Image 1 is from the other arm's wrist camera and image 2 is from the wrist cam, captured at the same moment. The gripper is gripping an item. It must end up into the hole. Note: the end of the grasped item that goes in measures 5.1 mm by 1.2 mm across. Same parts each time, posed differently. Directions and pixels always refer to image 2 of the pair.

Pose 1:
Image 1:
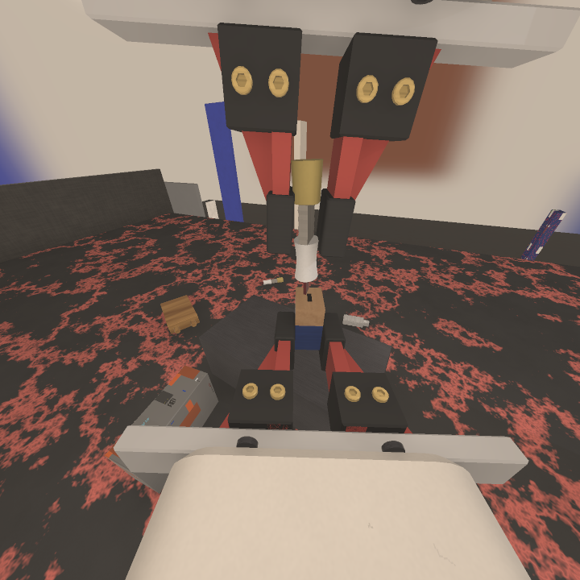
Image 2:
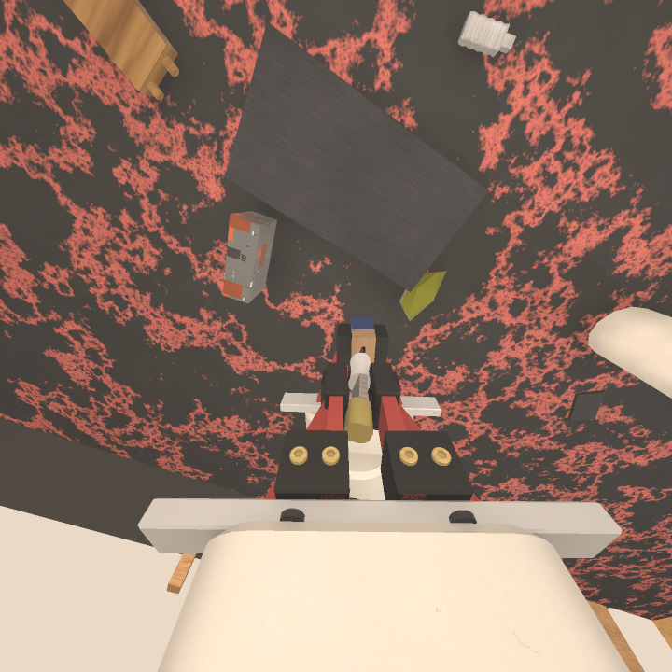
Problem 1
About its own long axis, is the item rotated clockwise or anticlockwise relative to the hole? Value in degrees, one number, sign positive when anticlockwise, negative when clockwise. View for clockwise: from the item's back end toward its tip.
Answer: -17
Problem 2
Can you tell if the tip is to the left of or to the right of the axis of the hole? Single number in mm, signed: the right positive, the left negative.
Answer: -1
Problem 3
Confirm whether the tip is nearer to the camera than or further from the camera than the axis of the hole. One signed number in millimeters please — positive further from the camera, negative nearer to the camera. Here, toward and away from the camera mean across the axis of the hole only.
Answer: -1
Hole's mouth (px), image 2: [363, 351]

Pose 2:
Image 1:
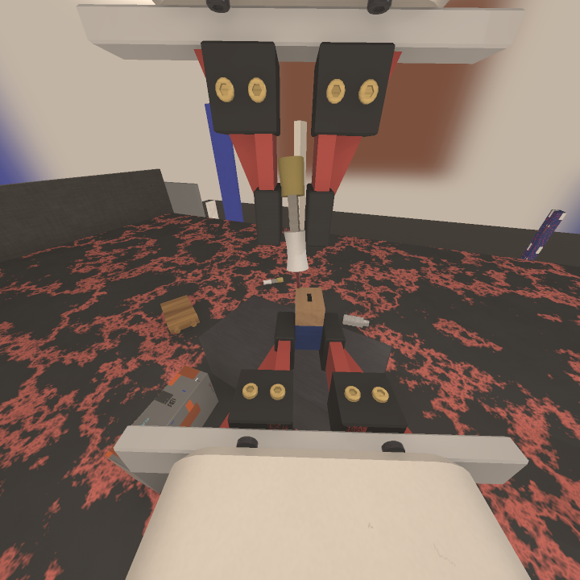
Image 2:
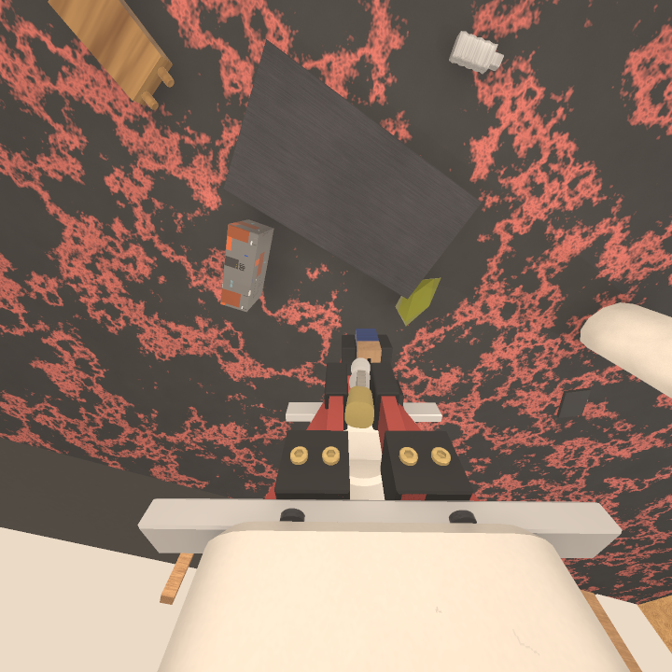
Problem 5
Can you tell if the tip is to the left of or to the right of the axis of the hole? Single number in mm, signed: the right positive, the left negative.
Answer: -4
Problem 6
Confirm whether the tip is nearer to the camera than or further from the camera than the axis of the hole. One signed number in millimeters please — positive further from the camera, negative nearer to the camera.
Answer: -3
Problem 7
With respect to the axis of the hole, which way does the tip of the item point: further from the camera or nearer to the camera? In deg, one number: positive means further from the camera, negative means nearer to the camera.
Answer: 16
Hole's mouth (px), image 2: [369, 363]

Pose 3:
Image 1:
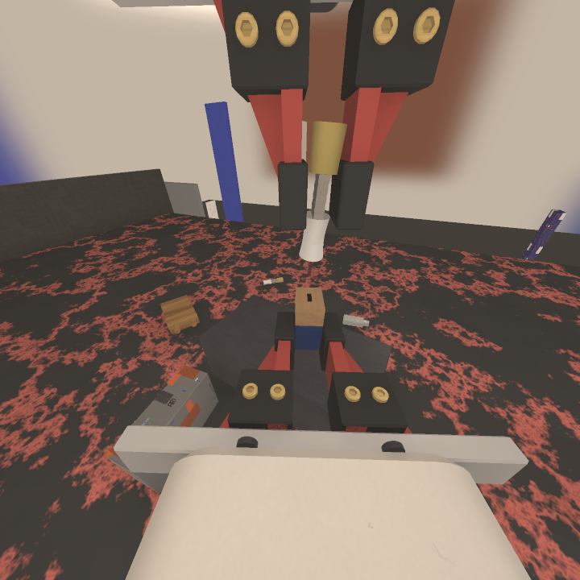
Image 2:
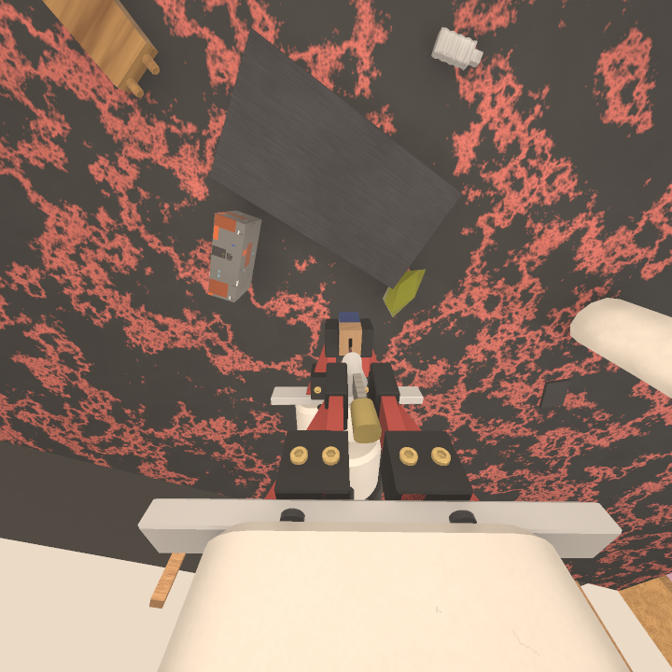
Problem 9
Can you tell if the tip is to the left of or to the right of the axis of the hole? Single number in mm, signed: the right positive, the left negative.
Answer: -1
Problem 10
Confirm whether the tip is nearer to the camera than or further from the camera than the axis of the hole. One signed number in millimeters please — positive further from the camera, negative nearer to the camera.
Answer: -2
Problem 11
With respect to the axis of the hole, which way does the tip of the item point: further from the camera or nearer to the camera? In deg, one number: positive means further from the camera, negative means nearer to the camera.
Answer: -1
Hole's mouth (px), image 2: [350, 343]

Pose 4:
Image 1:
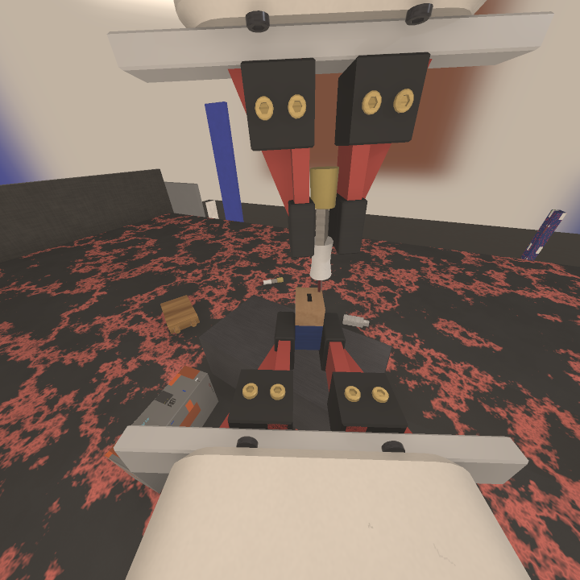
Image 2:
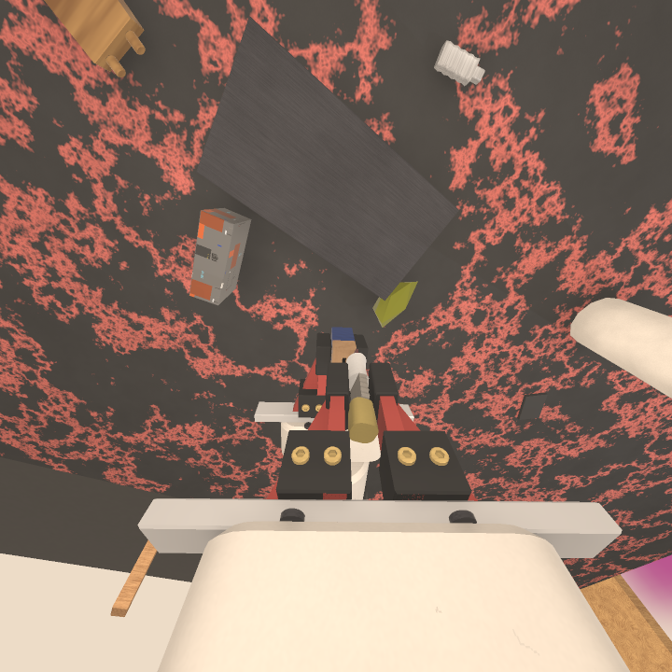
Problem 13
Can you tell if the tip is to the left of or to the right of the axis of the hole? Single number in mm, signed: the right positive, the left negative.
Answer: 6
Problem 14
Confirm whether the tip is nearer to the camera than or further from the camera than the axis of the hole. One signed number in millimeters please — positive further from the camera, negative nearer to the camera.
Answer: -5
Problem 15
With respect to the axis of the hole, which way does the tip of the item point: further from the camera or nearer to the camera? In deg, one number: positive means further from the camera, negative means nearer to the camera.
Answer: 1
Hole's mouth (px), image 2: [343, 362]
